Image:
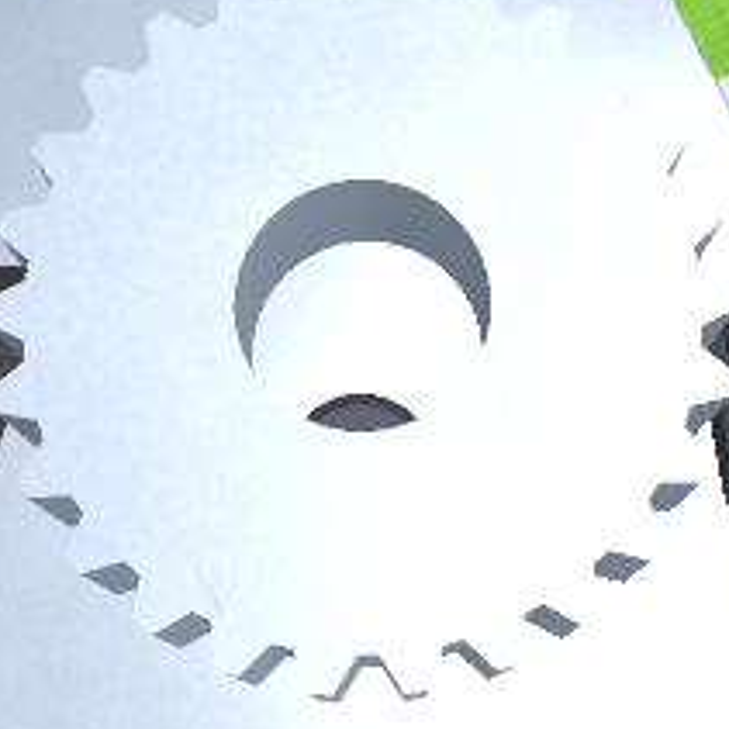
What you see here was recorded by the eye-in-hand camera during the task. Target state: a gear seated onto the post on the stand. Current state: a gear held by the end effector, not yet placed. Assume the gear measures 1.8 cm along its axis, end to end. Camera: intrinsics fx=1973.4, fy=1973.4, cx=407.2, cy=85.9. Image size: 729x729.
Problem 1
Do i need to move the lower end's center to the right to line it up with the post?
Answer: No

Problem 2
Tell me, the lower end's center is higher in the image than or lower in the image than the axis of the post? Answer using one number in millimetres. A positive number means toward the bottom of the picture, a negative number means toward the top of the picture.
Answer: -5

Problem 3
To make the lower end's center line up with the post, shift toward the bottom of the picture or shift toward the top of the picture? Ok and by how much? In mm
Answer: Down, 5 mm

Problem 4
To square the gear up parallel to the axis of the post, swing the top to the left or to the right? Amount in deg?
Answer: 0 deg
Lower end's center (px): (366, 352)
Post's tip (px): (360, 468)
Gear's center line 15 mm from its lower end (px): (363, 311)
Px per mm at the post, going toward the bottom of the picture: 11.3
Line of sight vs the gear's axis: 11 deg
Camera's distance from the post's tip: 17.9 cm

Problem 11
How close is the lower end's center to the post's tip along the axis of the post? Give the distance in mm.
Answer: Can't tell exactly from nearly end-on: about 18 to 37 mm. A look from the side would settle it.
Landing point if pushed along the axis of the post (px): (372, 408)
